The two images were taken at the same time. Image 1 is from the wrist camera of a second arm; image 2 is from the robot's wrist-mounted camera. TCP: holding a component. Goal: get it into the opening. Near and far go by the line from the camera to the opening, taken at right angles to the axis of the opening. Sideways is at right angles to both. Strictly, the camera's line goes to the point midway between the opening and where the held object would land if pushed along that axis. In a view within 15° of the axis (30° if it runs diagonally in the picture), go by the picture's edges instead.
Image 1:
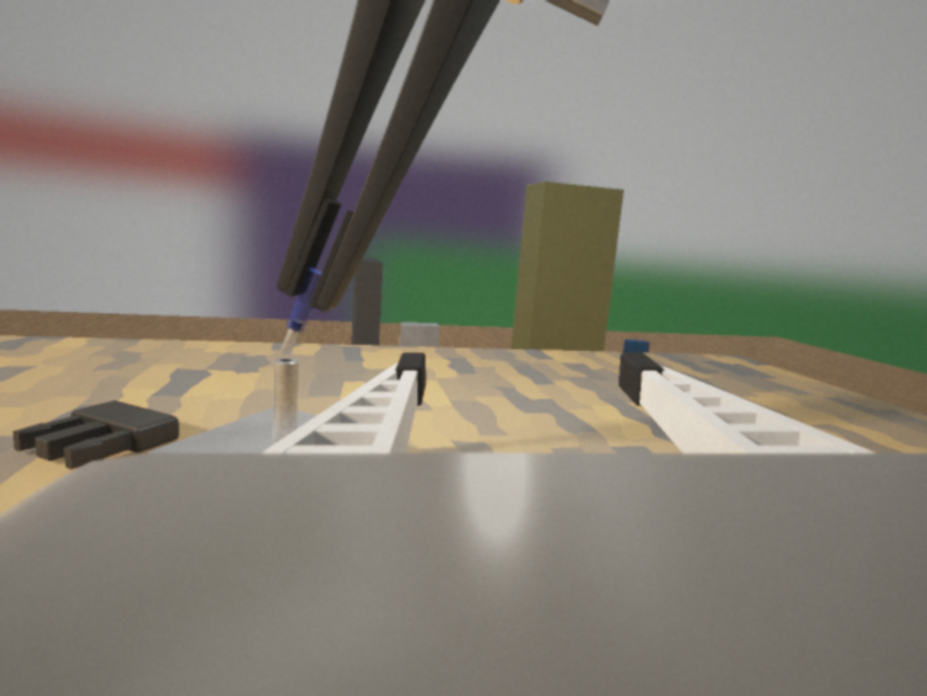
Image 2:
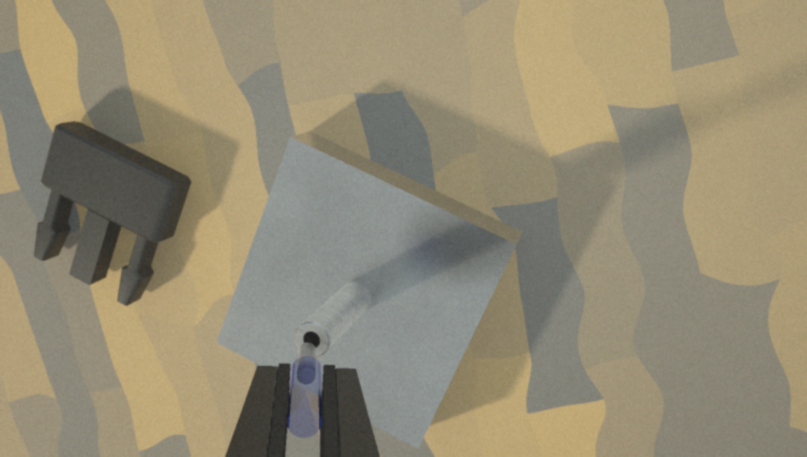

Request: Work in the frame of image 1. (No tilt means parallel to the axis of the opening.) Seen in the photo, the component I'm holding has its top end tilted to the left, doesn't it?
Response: No
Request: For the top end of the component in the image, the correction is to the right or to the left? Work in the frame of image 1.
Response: left
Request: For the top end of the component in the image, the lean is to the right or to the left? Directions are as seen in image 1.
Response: right
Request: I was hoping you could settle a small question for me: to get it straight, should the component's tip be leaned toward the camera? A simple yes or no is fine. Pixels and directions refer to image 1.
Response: Yes
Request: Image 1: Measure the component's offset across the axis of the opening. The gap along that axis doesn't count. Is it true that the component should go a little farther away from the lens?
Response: Yes
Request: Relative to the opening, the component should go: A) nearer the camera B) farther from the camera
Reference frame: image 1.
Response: B
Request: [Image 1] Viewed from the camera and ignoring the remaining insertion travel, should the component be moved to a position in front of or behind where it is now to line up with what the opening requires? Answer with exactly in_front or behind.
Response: behind
